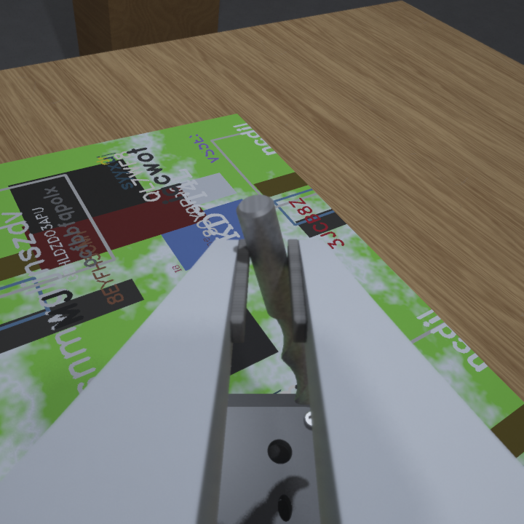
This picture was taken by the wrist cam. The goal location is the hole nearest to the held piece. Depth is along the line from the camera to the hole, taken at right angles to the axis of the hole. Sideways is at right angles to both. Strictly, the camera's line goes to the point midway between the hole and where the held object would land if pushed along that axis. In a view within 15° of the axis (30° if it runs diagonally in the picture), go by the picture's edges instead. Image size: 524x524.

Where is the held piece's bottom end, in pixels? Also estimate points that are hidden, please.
(308, 399)

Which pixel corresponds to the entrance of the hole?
(279, 451)

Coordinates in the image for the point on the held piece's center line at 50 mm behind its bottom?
(275, 279)

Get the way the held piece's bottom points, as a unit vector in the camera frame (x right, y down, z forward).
[0.21, 0.74, 0.64]

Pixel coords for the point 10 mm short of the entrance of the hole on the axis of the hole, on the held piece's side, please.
(284, 439)

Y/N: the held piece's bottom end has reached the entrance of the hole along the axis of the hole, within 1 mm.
No

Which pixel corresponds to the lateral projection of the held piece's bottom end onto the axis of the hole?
(296, 410)

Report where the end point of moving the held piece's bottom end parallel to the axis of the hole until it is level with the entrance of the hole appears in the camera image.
(290, 441)

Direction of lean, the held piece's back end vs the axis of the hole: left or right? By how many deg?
Left, 21°

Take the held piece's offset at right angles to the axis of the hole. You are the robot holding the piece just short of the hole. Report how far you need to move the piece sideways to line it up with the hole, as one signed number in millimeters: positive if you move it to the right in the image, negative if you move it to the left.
-2.1 mm

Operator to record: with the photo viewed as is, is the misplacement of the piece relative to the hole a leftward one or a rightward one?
Rightward

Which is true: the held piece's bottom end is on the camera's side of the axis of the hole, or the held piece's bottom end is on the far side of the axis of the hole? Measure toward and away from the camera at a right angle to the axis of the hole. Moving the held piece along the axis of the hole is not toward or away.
Far side

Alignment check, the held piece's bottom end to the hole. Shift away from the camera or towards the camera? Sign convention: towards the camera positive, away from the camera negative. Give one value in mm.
5.0

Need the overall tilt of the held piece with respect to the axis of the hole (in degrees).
21°
